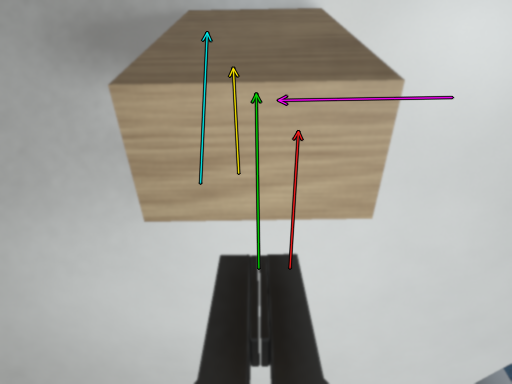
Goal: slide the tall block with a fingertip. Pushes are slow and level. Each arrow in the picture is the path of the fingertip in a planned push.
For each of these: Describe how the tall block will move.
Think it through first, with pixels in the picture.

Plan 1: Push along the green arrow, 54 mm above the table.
Center of mass: [256, 86]
Path: [258, 268] to [256, 94]
The push is 54 mm up, and the edge of the base is 14 mm past the center of mass.
Tipping takes table friction over about 0.3, and most tables have more.
Answer: It starts to tip over.
